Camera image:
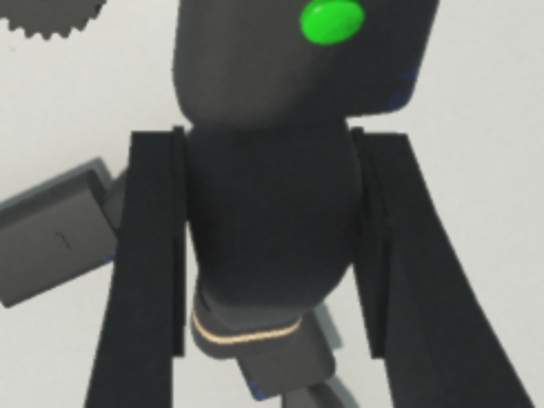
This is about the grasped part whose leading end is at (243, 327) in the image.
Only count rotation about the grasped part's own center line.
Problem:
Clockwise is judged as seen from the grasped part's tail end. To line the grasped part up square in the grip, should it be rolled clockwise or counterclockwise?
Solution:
Clockwise
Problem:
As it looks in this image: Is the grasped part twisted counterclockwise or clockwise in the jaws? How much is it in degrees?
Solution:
11 degrees counterclockwise
